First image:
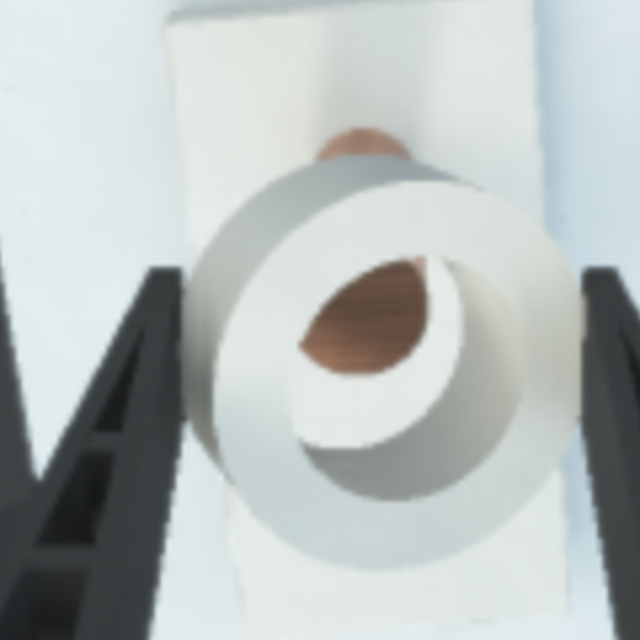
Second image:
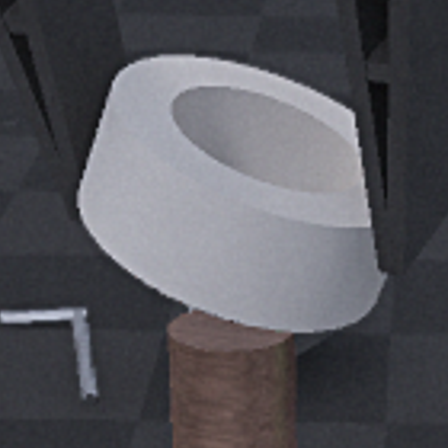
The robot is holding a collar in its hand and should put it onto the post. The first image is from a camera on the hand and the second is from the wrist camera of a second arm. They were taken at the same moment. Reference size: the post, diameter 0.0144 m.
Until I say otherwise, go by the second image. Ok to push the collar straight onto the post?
Not yet. Swing the collar's tail end 19° to the left and 10° away from the viewer, pivoting on its leading end. Then slide it straight on.
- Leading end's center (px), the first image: [355, 337]
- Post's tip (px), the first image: [357, 309]
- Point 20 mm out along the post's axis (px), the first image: [354, 378]
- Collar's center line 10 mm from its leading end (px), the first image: [395, 369]
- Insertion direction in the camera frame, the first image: [0.00, -0.29, 0.96]
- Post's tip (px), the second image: [231, 327]
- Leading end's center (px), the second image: [230, 243]
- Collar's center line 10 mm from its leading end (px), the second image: [258, 166]
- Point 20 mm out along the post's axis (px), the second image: [226, 156]
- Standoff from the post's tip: 9.9 mm
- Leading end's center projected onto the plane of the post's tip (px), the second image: [232, 326]
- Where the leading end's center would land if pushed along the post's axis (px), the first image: [357, 305]
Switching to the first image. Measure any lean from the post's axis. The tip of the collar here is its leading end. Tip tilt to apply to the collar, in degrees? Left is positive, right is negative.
-21°
